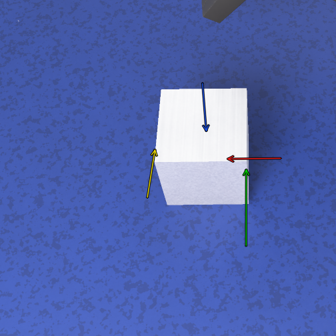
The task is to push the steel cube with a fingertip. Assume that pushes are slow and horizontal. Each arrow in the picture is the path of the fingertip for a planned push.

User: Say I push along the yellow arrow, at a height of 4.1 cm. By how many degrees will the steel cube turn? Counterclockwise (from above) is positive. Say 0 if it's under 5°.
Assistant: -23
